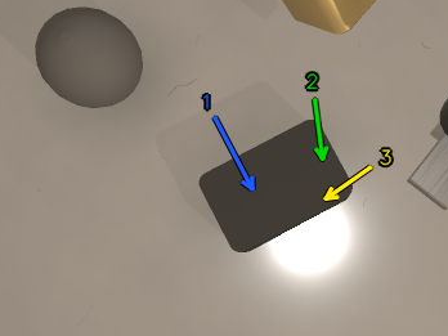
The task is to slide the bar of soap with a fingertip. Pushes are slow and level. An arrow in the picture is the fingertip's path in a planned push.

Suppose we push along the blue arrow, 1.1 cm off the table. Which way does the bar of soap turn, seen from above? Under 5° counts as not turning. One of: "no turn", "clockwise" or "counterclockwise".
counterclockwise
